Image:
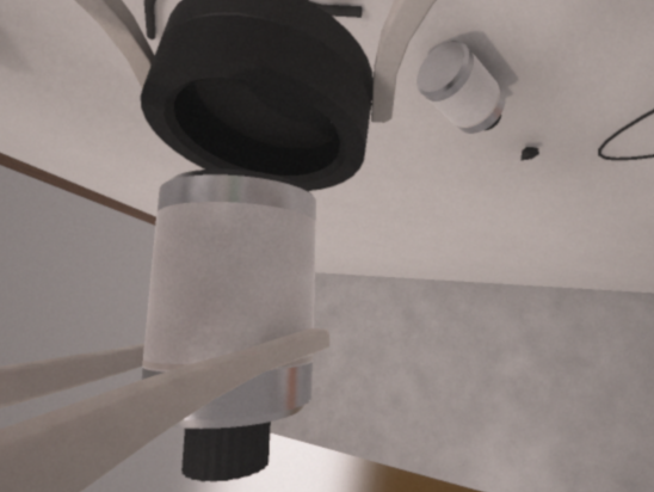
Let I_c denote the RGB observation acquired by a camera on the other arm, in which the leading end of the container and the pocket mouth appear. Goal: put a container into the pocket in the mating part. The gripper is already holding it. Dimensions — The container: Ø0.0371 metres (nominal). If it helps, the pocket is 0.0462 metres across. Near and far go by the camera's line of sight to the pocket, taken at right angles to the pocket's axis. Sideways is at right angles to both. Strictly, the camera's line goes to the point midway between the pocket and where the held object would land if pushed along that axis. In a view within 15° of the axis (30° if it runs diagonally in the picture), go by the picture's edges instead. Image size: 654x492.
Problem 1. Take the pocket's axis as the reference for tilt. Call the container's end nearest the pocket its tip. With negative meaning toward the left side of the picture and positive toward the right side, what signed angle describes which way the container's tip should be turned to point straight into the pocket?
+9°
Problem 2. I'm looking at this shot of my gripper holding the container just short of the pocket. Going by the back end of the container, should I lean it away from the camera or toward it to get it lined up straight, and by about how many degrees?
Toward the camera, 8°
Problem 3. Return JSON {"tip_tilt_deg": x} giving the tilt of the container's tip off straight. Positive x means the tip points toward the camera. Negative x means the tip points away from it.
{"tip_tilt_deg": 8}
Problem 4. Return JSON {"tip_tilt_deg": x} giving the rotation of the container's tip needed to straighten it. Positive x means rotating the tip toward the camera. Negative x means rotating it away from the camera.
{"tip_tilt_deg": -8}
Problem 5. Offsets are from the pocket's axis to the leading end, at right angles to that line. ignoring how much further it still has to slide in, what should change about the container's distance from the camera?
make it farther
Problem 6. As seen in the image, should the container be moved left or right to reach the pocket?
Right
